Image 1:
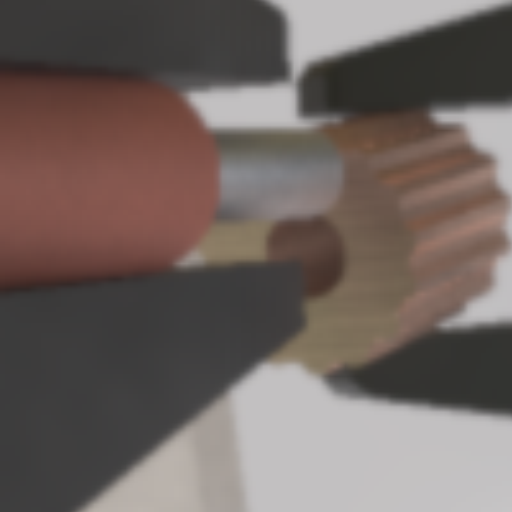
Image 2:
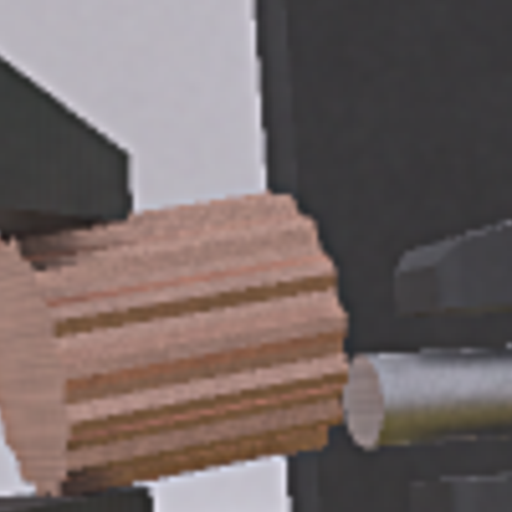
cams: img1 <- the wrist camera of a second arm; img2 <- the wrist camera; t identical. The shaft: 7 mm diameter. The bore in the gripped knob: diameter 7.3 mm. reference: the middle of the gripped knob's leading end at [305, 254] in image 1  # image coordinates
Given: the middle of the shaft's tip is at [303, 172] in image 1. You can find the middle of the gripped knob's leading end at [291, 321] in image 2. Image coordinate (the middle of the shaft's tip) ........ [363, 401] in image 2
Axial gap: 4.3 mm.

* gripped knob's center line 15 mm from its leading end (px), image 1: [380, 227]
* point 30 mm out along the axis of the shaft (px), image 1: [457, 168]
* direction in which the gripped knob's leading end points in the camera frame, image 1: [-0.37, 0.18, -0.91]
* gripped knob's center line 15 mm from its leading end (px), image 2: [106, 354]
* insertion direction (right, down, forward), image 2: [0.92, -0.08, 0.39]
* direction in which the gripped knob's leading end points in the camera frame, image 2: [0.91, -0.19, 0.36]
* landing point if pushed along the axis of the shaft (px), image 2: [342, 318]
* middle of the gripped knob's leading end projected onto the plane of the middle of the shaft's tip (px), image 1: [280, 257]
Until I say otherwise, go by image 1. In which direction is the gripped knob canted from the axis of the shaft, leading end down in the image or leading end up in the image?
down
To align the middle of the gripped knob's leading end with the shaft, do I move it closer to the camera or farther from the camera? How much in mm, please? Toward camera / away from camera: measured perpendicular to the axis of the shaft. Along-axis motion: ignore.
2.6 mm closer
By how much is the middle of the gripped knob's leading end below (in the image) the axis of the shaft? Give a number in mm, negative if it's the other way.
6.5
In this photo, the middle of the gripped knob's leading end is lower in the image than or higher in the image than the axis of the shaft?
lower
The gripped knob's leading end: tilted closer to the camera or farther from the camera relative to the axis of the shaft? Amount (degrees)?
1.0 degrees closer
